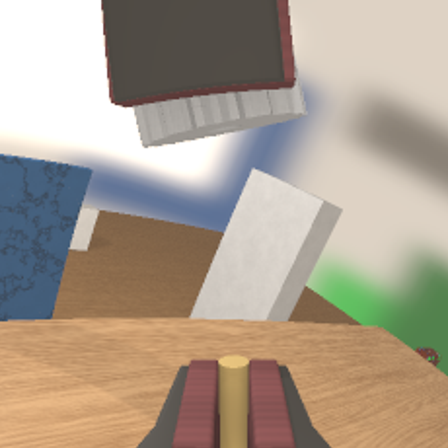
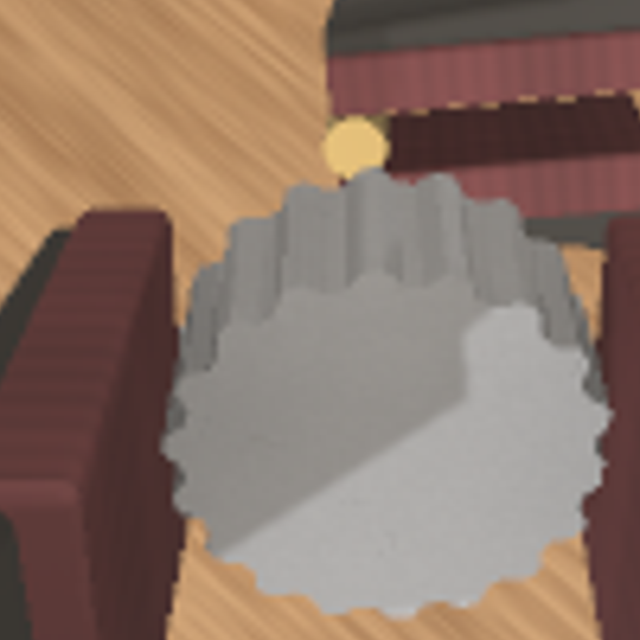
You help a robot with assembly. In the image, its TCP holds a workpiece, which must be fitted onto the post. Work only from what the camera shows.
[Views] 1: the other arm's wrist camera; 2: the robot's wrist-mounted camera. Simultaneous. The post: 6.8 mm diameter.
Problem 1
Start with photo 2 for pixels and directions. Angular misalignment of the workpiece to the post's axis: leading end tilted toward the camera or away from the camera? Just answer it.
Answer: toward
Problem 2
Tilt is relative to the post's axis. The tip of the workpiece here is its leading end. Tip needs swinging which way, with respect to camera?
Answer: Away from the camera.
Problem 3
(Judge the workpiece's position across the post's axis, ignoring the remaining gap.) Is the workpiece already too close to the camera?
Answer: No
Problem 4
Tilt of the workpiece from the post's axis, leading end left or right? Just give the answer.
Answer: left
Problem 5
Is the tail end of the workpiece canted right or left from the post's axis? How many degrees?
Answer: right, 2.7 deg
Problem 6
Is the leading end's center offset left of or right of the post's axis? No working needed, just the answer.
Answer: right
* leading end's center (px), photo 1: (224, 128)
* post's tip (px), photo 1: (233, 361)
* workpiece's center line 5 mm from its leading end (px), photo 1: (218, 104)
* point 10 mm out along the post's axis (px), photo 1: (233, 318)
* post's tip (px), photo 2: (354, 149)
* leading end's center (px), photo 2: (383, 347)
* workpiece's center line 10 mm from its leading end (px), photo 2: (387, 429)
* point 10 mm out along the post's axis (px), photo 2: (352, 176)
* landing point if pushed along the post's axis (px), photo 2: (387, 161)
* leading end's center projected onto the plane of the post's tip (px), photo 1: (225, 367)
